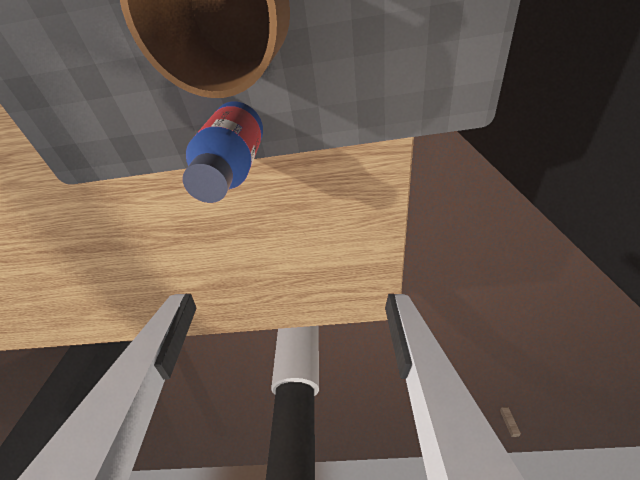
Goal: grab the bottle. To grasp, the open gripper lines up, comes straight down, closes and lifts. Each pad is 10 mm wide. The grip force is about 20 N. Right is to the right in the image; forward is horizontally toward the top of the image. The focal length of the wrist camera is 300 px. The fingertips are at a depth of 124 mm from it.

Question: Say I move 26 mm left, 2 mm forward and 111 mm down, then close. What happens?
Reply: A finger hits the bottle on the way in.

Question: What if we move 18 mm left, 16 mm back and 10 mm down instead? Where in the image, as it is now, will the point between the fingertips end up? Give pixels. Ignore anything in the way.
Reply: (257, 306)

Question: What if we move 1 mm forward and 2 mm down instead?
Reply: (292, 293)

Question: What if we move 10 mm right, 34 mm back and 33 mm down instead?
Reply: (315, 294)

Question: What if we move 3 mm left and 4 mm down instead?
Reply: (285, 293)

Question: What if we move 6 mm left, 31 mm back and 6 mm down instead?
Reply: (283, 332)

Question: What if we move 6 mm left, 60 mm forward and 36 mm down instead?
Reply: (271, 122)

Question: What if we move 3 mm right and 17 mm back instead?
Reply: (299, 324)

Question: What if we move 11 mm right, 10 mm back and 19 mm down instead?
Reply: (316, 282)
